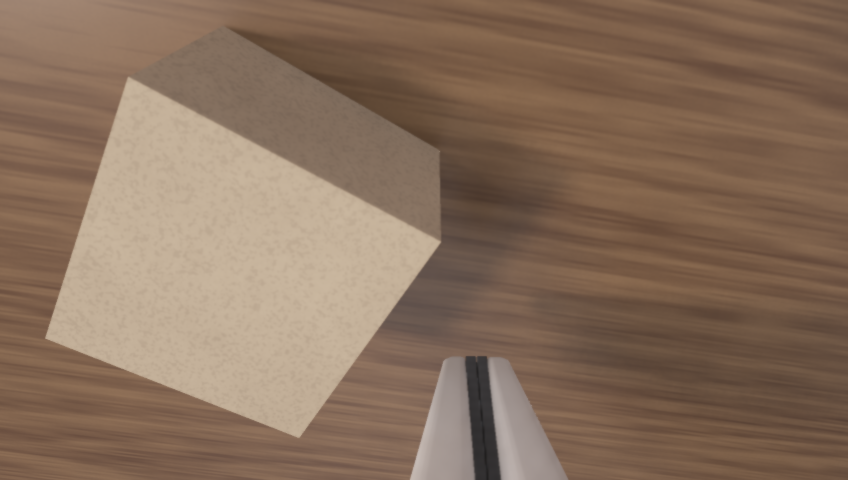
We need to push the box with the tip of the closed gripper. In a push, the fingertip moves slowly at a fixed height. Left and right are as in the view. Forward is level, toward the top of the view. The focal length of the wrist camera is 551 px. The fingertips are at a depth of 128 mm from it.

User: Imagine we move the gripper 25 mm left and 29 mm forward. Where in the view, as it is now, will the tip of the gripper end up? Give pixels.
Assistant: (359, 261)

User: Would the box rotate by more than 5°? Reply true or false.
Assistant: true

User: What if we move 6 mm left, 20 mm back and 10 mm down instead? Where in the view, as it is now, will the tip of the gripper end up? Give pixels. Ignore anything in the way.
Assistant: (448, 392)
